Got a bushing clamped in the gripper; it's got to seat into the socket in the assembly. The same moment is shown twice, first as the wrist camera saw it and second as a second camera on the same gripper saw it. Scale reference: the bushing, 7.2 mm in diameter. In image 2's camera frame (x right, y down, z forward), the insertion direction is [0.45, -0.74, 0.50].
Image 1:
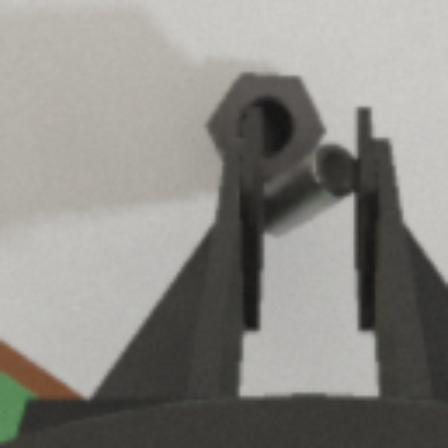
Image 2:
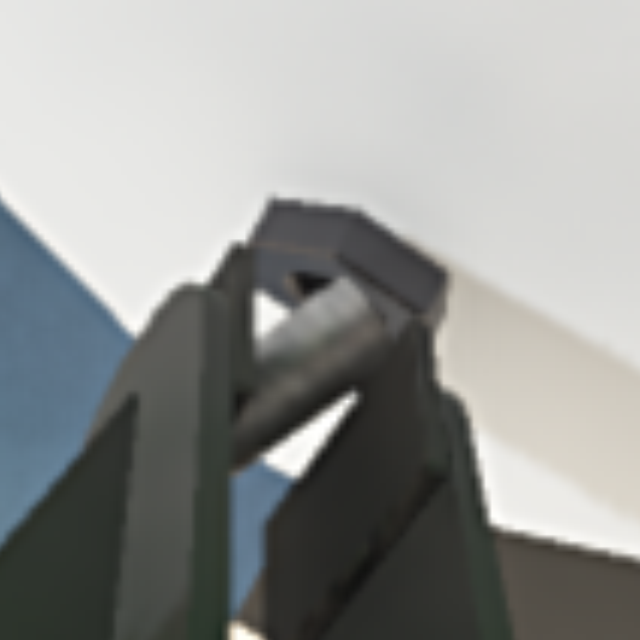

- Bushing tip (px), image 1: (273, 210)
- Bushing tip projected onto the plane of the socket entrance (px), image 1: (269, 211)
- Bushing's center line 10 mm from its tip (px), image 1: (313, 184)
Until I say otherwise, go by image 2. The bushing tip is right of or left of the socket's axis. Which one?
Right
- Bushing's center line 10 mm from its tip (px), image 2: (255, 400)
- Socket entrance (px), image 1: (268, 126)
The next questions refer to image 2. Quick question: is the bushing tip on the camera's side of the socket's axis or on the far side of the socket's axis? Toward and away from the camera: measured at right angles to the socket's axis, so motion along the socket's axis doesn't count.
Camera's side
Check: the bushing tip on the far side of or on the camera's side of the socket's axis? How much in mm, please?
11.3 mm to the camera's side
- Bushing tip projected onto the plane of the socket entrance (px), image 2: (395, 271)
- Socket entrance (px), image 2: (335, 304)
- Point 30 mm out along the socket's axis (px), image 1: (302, 102)
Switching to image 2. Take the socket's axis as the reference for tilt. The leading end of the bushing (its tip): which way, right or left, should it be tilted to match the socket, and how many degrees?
Left, 27°
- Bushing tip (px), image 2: (371, 318)
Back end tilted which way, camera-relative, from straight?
Away from the camera.
